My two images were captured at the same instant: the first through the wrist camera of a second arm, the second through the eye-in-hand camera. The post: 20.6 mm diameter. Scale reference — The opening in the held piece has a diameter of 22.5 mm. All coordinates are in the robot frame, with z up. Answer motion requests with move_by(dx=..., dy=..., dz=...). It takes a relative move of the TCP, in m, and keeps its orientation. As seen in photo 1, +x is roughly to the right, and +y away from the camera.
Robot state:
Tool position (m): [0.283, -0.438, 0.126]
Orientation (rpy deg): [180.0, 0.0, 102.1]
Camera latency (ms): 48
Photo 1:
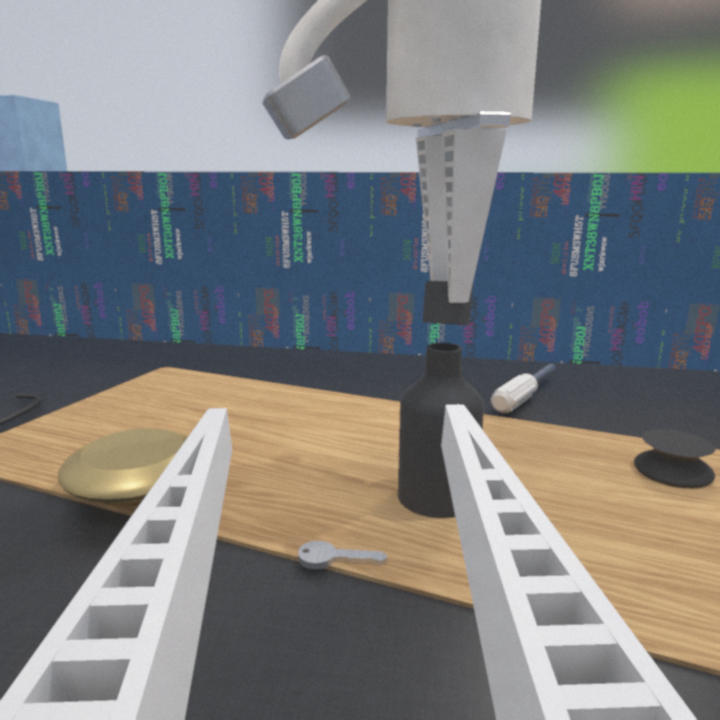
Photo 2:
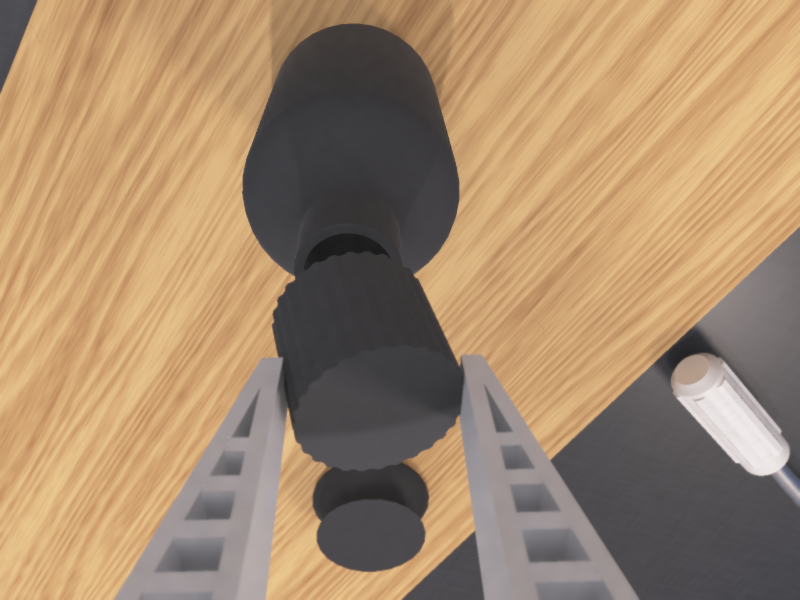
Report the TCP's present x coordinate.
0.283
